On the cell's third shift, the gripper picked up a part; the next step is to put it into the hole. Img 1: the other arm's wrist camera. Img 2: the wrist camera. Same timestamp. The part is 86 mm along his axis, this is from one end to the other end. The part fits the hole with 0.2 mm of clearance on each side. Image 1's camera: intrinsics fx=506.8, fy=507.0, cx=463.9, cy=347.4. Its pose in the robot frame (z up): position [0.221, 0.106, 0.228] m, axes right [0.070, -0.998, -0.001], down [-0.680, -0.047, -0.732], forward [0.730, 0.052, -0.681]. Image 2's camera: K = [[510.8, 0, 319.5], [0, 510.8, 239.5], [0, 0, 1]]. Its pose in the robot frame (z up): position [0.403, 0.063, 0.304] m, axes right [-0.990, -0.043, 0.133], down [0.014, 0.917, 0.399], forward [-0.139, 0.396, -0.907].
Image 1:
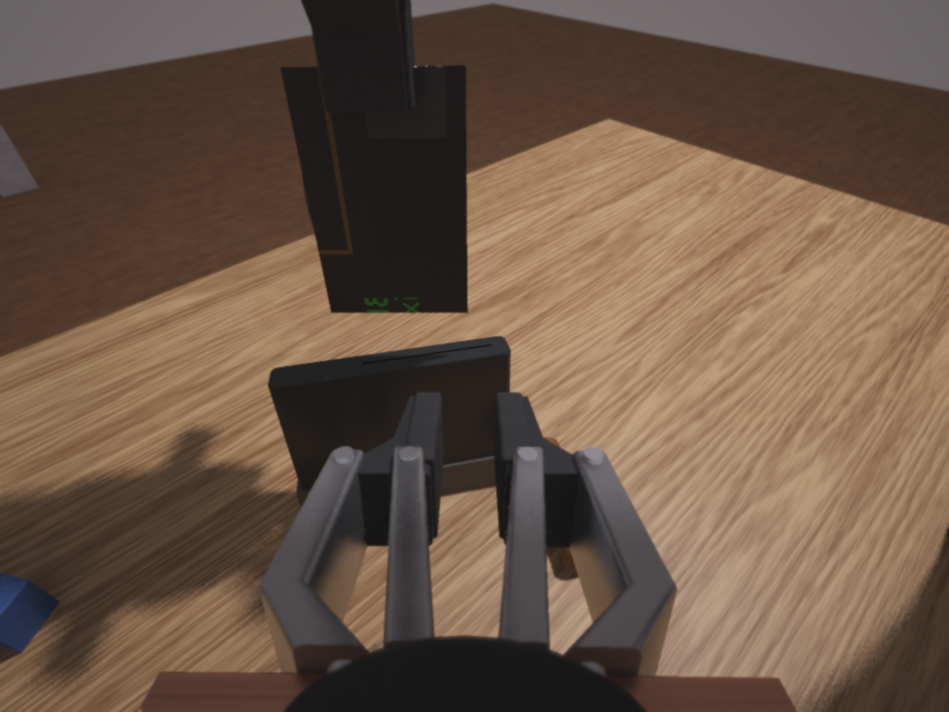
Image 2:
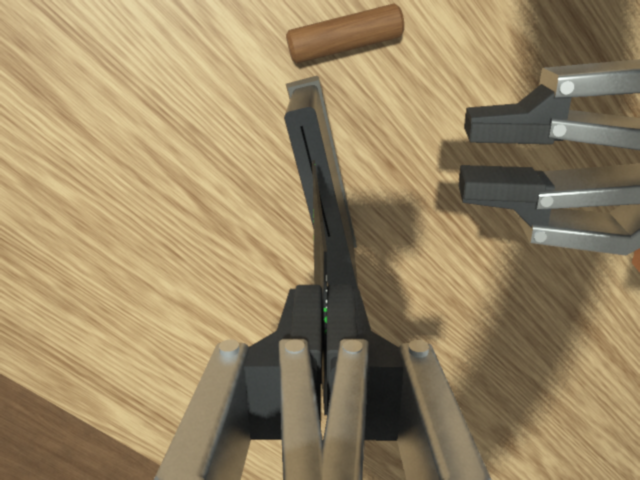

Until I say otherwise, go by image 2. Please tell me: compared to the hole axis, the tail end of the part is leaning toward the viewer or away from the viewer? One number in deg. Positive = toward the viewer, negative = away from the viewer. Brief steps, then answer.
Leading end at (314, 221)
50 mm back along its center line: (319, 277)
If it were straight, that would be at (311, 280)
The difference has a component of 3.3 px toward the viewer
At about 2.56 px/mm, that's 3.3 / 2.56 = 1.3 mm
Its tail end leans asin(1.3 / 50) = 1° that way, so its leading end points away from the viewer
Answer: 1

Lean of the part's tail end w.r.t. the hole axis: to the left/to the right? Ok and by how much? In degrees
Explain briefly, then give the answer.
Leading end at (314, 221)
50 mm back along its center line: (319, 277)
If it were straight, that would be at (311, 280)
The difference has a component of 8.4 px to the right
At about 2.95 px/mm, that's 8.4 / 2.95 = 2.8 mm
Its tail end leans asin(2.8 / 50) = 3° that way, so its leading end points to the left
Answer: Right, 3°

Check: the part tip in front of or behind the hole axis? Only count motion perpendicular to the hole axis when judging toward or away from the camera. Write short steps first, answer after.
Image 2: leading end at (314, 221), hole at (316, 184)
Image 1: leading end at (399, 312), hole at (427, 354)
Let g be the gap along the axis, d the offset away from image 2's camera, and s the offset to the right in image 2
s ≈ 0.2 mm
In image 2 it looks 15.9 mm out along the axis: 0.33 g + 0.94 d = 15.9
In image 1 it looks 17.3 mm out along the axis: 0.82 g + 0.11 d - 0.56 s = 17.3
Solving: g = 19.9 mm, d = 9.9 mm
Answer: Behind

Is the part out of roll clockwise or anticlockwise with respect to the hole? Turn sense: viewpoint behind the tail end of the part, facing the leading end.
Clockwise
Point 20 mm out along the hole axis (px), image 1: (424, 312)
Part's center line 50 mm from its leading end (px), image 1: (386, 188)
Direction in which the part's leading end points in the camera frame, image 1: [0.01, 0.79, 0.61]
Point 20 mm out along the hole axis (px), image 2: (315, 200)
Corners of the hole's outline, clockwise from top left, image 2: (300, 128), (303, 128), (330, 234), (327, 235)
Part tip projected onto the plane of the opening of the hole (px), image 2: (315, 204)
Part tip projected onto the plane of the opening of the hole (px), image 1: (404, 353)

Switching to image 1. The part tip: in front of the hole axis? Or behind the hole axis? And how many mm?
Behind, 2.0 mm
